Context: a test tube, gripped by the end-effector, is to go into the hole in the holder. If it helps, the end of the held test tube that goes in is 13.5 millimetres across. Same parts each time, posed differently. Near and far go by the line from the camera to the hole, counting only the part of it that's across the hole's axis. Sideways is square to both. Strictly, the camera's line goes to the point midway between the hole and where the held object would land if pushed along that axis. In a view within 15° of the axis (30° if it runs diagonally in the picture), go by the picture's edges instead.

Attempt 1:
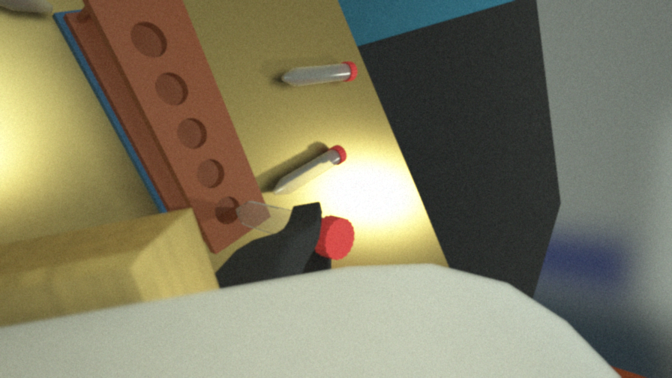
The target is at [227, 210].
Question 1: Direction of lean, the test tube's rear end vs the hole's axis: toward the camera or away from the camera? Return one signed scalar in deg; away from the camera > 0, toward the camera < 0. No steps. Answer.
-1
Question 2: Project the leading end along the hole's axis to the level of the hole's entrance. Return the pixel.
[237, 210]

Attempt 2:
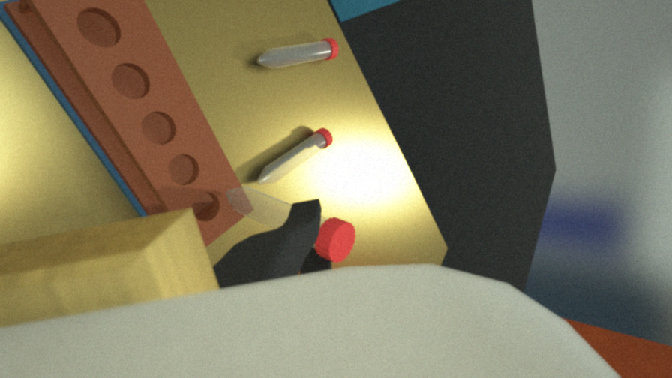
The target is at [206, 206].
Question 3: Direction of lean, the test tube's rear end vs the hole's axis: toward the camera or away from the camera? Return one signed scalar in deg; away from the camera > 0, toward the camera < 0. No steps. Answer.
+6
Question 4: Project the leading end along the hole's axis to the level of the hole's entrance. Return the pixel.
[226, 193]

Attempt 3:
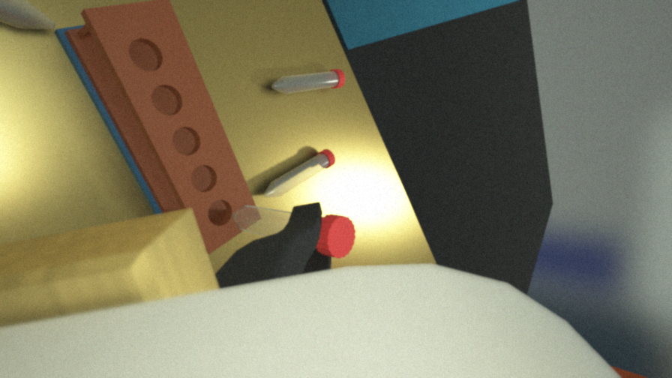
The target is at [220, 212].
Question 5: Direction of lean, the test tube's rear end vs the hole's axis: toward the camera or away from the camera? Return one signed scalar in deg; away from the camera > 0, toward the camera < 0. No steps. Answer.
0
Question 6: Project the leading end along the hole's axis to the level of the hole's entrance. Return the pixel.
[220, 212]

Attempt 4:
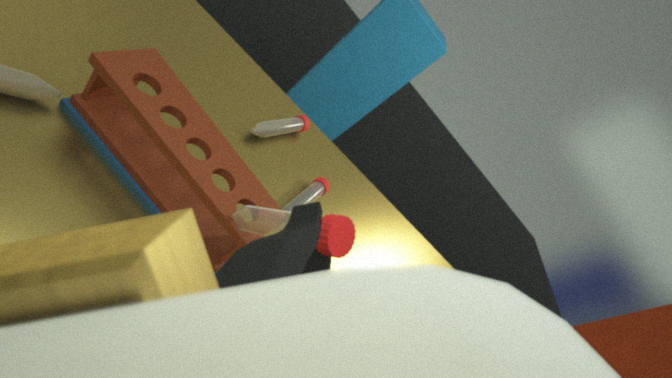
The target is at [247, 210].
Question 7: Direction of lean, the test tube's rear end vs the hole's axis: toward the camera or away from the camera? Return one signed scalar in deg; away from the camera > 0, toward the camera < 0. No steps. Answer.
-20
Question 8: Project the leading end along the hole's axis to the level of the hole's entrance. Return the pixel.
[233, 216]

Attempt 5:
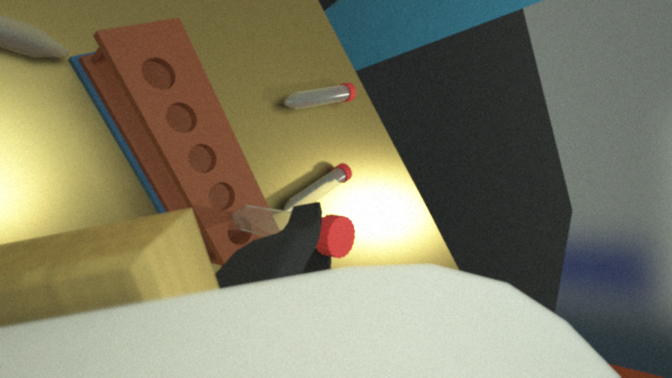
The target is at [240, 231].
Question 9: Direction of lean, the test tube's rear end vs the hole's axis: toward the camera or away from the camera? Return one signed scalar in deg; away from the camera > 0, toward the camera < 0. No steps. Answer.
+3
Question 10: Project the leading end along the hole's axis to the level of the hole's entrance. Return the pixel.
[234, 215]

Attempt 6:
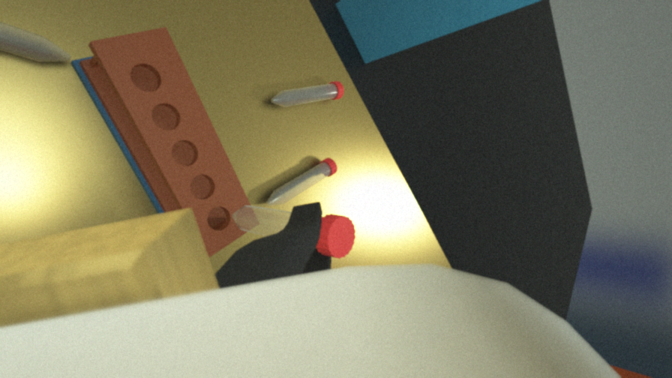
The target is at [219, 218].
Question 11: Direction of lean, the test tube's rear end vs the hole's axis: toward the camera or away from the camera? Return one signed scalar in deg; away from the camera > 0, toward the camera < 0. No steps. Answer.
+5
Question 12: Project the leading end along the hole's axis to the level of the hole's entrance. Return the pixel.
[211, 212]

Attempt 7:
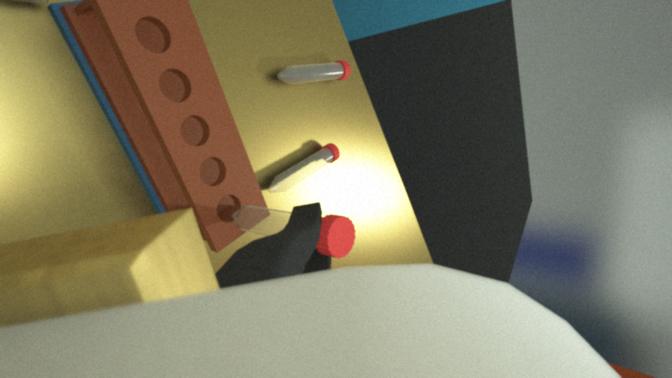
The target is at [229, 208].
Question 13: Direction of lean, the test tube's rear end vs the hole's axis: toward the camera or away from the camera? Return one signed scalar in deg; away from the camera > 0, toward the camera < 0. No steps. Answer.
-3
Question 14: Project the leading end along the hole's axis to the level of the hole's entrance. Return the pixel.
[234, 215]

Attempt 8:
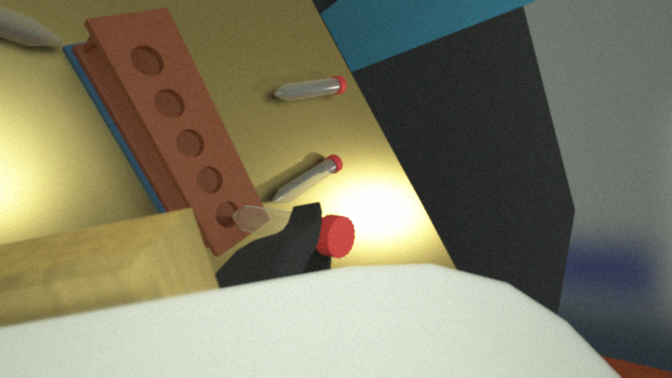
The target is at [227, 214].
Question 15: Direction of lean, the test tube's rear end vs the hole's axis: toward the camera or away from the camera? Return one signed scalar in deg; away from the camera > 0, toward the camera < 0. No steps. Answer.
+3
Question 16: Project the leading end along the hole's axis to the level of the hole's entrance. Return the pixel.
[225, 215]
